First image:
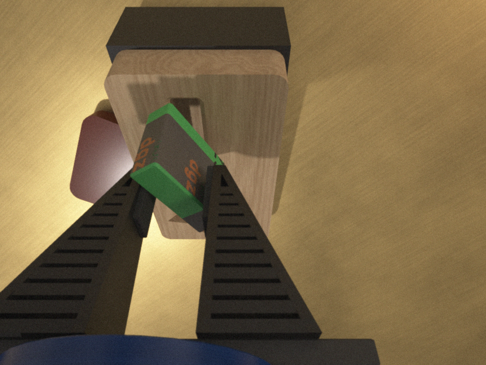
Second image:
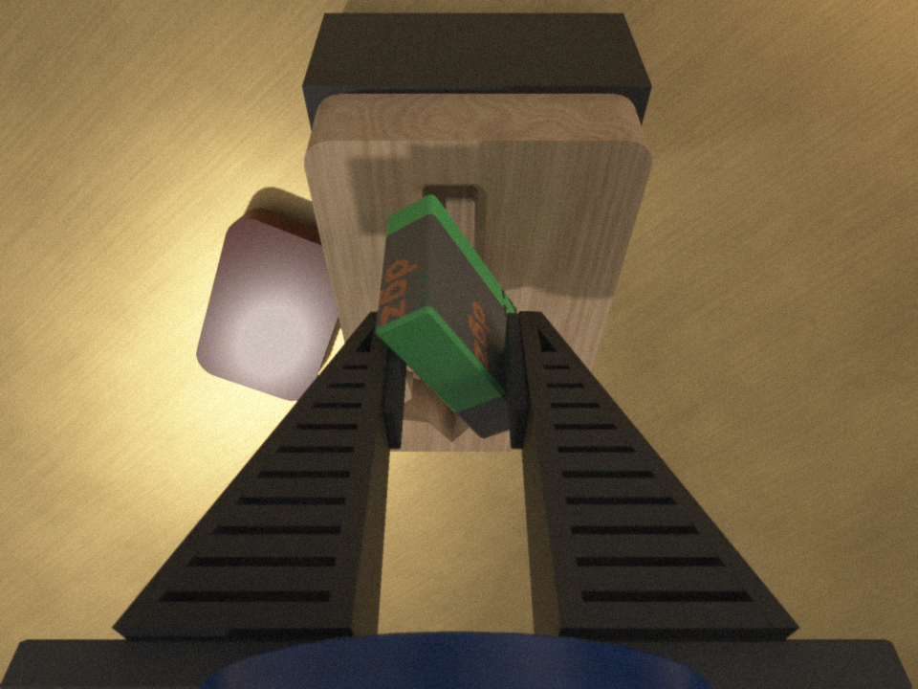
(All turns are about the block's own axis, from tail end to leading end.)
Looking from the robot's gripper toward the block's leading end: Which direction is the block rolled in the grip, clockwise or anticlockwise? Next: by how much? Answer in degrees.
anticlockwise, 31°
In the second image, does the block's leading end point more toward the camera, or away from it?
away
